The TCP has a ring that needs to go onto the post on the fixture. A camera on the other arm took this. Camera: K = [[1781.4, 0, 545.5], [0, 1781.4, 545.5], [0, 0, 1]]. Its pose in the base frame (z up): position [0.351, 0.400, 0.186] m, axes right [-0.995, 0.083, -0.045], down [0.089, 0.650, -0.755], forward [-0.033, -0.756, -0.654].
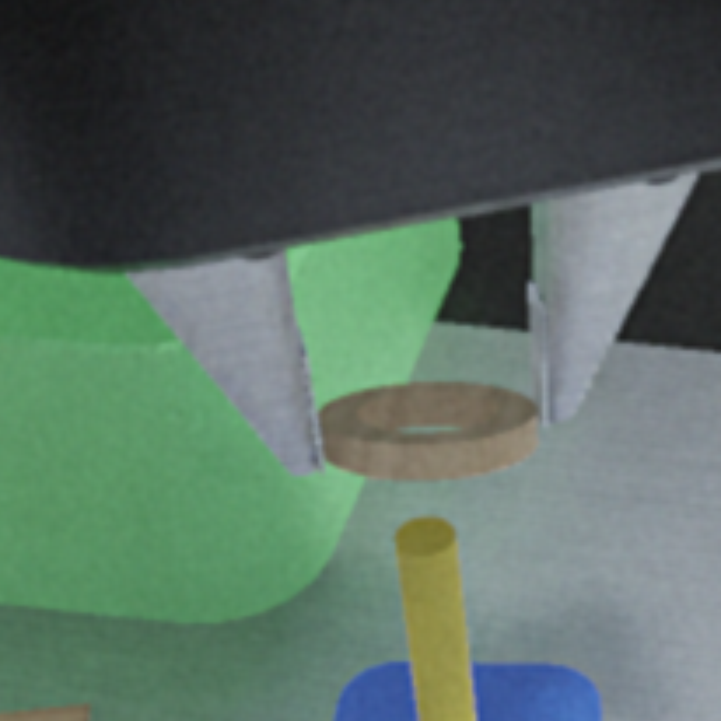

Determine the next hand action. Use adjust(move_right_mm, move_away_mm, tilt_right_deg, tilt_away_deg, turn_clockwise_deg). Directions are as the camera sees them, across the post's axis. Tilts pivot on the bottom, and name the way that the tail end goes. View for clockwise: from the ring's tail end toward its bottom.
adjust(-1.5, 0.2, -4, -20, 0)
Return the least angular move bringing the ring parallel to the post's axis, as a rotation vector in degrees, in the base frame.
[-20, 3, 0]
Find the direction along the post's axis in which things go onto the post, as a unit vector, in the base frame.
[0.00, 0.00, -1.00]
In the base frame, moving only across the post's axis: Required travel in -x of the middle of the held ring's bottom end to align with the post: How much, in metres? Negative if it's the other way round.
-0.0015
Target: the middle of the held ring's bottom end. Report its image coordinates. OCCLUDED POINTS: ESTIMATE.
(428, 446)
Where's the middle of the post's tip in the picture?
(425, 535)
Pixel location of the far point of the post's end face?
(423, 516)
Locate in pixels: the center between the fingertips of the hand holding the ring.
(430, 436)
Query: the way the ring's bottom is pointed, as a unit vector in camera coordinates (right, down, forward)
[0.01, 0.93, 0.36]
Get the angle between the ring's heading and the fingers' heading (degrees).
27
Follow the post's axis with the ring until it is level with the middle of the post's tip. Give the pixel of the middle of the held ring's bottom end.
(438, 535)
